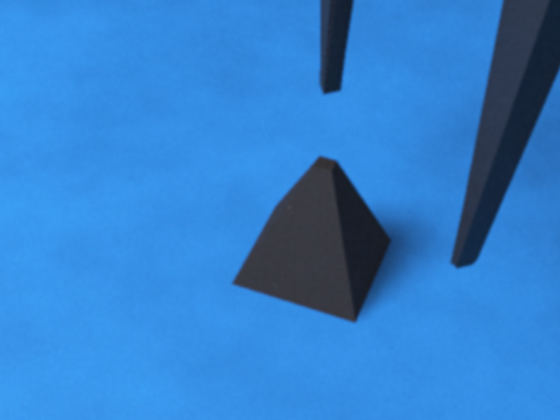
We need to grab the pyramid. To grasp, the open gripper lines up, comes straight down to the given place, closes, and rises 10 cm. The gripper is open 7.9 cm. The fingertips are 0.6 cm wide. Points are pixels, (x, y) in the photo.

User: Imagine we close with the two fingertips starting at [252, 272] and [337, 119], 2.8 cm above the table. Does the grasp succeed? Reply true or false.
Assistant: true
